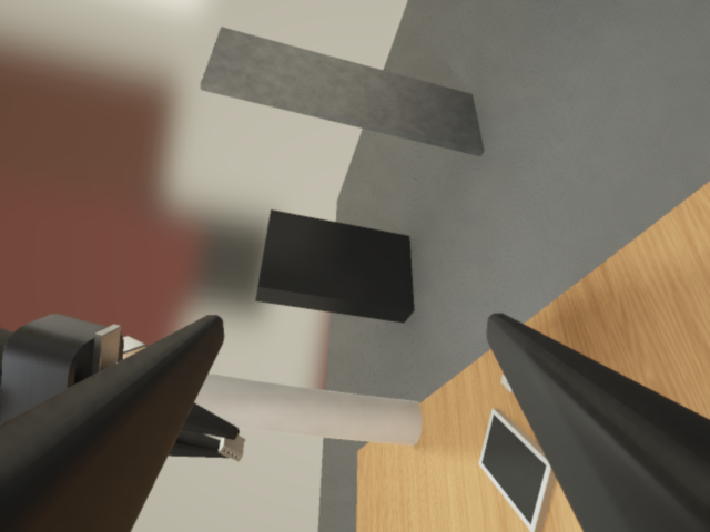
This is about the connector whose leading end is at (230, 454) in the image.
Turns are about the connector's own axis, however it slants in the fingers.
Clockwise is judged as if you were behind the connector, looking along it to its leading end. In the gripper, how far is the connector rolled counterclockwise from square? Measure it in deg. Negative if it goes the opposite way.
+24
